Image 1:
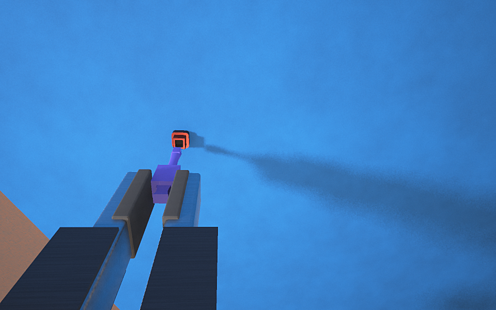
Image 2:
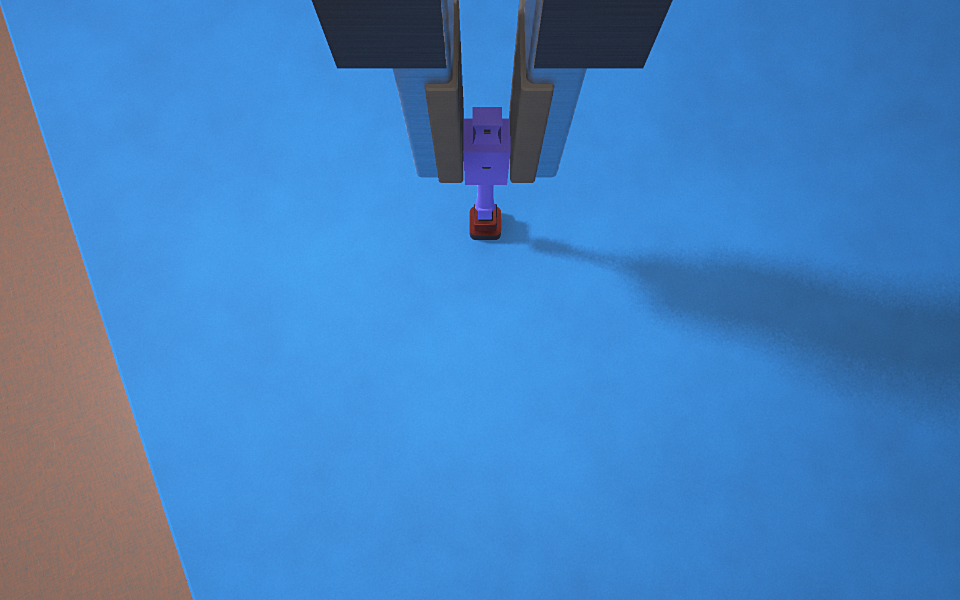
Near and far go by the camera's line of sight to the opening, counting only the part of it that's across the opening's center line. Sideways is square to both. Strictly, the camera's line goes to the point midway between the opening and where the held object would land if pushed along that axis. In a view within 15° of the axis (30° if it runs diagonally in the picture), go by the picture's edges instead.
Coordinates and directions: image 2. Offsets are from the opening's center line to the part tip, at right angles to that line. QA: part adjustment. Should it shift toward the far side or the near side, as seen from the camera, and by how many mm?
Far side, 2.8 mm

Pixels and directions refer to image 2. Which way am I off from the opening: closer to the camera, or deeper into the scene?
Closer to the camera.
